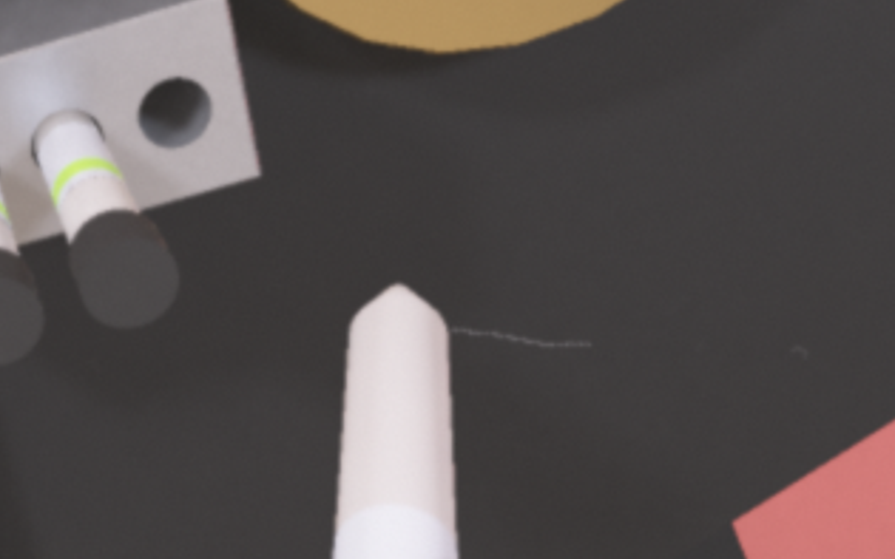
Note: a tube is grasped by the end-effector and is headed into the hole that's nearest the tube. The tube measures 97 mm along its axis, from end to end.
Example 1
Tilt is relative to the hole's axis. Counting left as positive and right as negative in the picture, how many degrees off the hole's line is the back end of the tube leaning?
20°

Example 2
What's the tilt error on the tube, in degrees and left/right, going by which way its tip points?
20° right

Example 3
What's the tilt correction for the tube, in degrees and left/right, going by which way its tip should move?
20° left

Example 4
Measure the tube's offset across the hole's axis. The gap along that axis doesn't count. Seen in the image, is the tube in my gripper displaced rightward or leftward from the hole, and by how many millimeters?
Rightward, 13.3 mm

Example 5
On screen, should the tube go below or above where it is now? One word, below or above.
above

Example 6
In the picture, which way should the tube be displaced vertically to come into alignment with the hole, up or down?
Up

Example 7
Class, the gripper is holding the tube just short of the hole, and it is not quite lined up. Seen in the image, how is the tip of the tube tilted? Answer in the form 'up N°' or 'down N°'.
up 5°
